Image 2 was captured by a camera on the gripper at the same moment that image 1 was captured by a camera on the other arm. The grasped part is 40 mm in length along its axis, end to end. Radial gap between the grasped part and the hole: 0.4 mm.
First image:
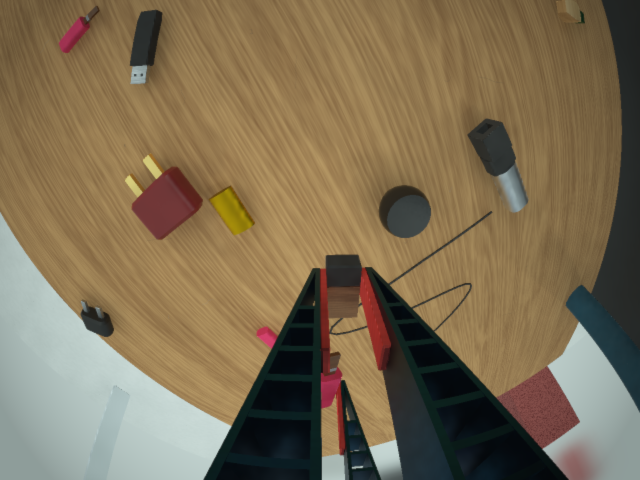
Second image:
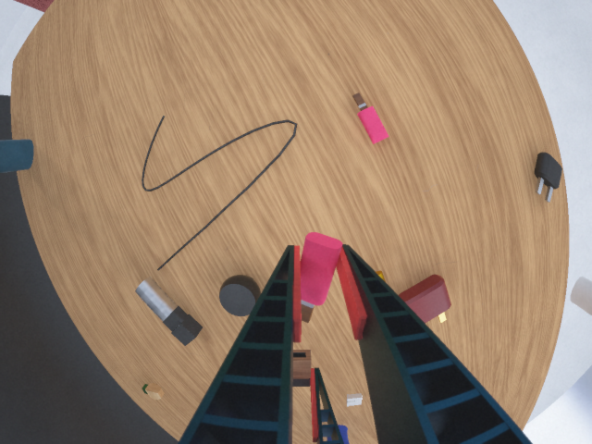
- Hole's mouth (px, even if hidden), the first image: [340, 311]
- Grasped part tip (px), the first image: [334, 354]
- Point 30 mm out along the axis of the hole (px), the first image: [338, 357]
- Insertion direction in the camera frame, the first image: [-0.01, -0.90, -0.44]
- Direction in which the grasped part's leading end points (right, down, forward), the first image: [0.17, -0.92, -0.34]
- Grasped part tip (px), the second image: [303, 319]
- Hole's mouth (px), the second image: [299, 354]
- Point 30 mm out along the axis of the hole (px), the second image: [299, 309]
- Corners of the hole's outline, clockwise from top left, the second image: [292, 352], [305, 352], [305, 356], [292, 357]
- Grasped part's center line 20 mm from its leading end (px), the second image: [312, 284]
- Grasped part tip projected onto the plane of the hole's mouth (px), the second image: [302, 357]
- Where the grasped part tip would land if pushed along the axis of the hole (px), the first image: [336, 313]
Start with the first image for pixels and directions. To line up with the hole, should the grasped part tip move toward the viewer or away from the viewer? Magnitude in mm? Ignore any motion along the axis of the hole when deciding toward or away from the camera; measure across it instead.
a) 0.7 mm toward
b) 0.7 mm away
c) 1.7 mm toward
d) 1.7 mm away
d
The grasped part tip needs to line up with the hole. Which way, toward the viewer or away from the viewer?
Away
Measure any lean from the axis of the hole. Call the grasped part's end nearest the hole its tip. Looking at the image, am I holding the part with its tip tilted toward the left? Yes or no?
No
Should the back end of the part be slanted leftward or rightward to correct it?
It should be slanted rightward.
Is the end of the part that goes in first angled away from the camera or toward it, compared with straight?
away
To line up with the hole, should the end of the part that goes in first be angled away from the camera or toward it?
toward
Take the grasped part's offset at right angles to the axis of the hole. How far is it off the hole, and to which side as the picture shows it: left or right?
1.7 mm to the left
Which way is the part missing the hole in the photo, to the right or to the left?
It's missing it to the left.
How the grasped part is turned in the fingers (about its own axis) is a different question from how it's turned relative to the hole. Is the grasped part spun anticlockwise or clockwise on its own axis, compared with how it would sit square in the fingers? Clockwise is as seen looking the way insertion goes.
Clockwise
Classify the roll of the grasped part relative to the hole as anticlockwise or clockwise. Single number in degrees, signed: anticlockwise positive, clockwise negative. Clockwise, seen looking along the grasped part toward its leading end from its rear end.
-23.4
